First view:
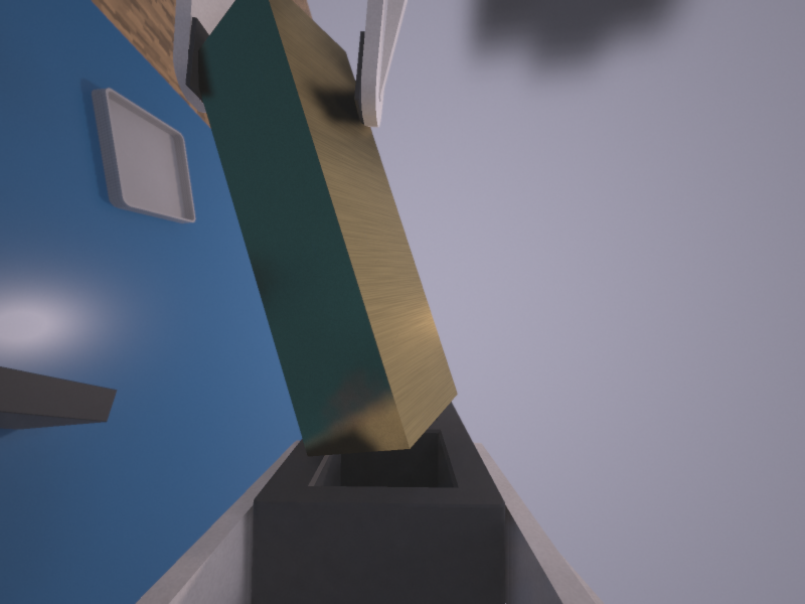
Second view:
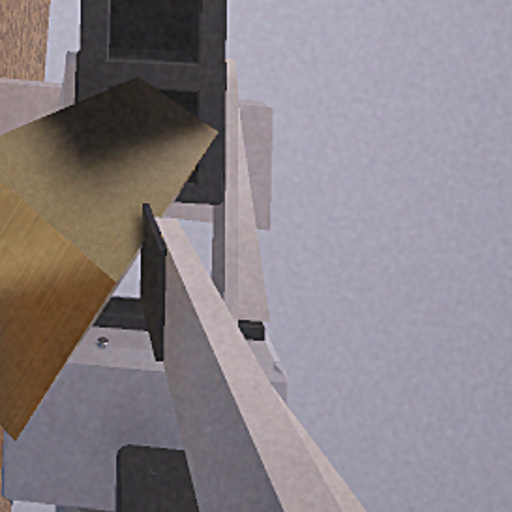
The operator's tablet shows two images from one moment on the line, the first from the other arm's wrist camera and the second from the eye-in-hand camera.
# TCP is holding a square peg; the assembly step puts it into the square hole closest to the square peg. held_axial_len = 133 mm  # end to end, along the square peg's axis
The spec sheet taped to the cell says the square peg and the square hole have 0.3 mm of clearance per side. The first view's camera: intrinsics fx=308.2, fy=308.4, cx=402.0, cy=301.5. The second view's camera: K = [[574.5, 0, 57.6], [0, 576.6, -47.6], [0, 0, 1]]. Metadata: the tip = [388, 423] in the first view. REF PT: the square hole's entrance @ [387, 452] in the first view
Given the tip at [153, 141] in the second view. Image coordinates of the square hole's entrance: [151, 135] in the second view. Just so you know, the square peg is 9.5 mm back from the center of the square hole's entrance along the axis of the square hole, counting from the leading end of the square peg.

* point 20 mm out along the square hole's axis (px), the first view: [388, 390]
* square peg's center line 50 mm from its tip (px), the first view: [343, 279]
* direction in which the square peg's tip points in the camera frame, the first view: [0.31, 0.95, -0.06]
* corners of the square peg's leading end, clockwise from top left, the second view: [138, 76], [218, 132], [169, 209], [93, 150]
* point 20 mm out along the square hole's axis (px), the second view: [155, 149]
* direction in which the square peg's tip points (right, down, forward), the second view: [0.39, 0.09, 0.92]
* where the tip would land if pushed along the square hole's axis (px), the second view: [151, 135]
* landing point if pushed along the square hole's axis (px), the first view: [387, 452]

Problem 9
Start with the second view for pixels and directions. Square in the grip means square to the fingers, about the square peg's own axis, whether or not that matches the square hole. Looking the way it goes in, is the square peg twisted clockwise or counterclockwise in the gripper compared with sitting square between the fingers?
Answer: It's twisted clockwise in the gripper.

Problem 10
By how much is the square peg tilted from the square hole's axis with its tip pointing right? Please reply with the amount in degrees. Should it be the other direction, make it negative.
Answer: 17

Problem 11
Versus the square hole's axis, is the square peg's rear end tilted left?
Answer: yes

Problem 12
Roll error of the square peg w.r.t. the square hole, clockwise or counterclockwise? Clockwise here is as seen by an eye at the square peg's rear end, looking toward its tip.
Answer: clockwise

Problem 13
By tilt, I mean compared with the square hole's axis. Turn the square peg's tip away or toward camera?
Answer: toward

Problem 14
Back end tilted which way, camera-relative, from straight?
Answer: Toward the camera.
